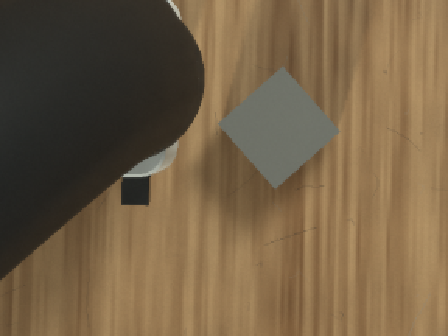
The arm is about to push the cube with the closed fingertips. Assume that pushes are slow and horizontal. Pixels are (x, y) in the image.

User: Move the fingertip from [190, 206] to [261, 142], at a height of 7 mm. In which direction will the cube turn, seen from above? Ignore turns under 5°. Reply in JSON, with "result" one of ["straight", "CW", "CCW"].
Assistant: {"result": "straight"}
